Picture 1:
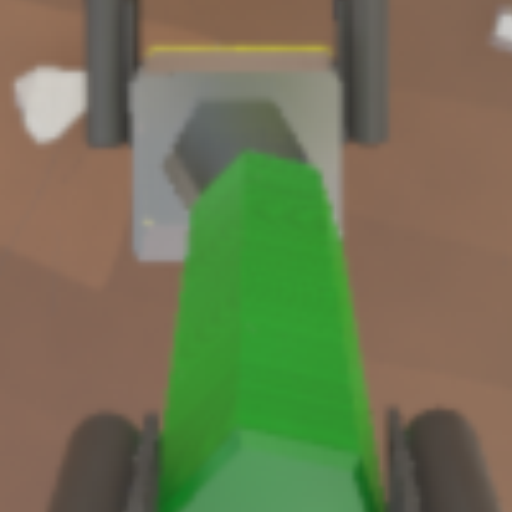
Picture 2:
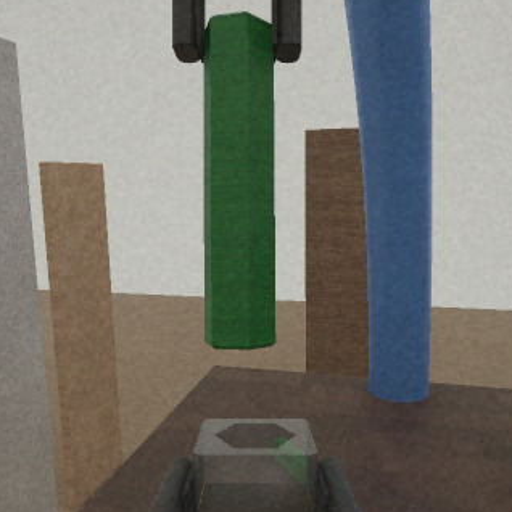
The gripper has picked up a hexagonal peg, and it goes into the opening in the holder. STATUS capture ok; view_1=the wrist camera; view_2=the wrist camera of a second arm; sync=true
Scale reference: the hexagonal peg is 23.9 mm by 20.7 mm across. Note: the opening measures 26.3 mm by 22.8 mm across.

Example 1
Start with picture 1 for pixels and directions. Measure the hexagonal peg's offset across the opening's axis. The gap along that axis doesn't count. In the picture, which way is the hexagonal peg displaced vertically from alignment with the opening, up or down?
Down
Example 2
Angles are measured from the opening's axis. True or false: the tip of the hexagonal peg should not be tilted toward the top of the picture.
True
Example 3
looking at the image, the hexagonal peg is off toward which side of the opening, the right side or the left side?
the right side
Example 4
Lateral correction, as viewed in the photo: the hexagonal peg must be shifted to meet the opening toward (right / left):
Left
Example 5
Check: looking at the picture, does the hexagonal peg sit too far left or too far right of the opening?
Too far right
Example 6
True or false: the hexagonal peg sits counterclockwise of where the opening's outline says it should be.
False.
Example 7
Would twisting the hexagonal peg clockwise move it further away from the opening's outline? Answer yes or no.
Yes
